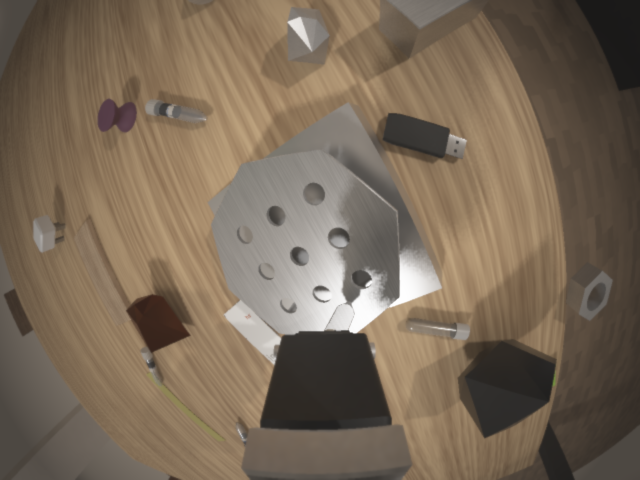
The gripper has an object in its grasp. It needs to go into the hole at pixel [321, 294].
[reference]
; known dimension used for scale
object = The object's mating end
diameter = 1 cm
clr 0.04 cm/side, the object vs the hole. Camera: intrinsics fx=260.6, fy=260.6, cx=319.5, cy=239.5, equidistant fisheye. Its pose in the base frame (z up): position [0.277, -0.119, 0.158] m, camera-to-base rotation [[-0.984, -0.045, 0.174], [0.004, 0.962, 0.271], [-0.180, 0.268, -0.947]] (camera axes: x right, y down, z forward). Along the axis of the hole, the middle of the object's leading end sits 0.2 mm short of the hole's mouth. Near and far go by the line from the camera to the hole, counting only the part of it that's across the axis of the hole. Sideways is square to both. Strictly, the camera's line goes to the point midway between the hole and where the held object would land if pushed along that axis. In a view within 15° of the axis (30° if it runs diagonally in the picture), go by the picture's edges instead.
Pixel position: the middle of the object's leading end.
(349, 303)

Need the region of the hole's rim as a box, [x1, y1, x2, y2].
[312, 285, 331, 302]

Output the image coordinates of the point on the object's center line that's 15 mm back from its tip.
(341, 319)

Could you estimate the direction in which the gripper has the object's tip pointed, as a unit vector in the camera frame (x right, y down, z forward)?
[0.33, -0.30, 0.90]

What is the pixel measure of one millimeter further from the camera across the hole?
1.5

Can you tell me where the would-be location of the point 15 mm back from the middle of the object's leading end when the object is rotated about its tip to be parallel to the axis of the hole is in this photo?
(342, 320)

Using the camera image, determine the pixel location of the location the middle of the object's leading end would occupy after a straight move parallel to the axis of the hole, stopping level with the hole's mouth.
(349, 303)

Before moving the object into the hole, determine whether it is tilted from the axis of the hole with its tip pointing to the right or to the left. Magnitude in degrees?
2° right

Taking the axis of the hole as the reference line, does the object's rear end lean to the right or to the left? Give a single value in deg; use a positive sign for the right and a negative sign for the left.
-2

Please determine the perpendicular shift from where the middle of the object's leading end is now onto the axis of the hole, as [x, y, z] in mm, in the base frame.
[14.8, -3.1, -1.8]

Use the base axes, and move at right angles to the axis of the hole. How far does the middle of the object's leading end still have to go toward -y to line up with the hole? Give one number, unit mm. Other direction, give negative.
3.1

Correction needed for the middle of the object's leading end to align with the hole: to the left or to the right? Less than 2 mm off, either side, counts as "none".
Left

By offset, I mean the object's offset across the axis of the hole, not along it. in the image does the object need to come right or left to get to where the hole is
left

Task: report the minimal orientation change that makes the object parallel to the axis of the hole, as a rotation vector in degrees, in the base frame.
[-2, -1, 0]
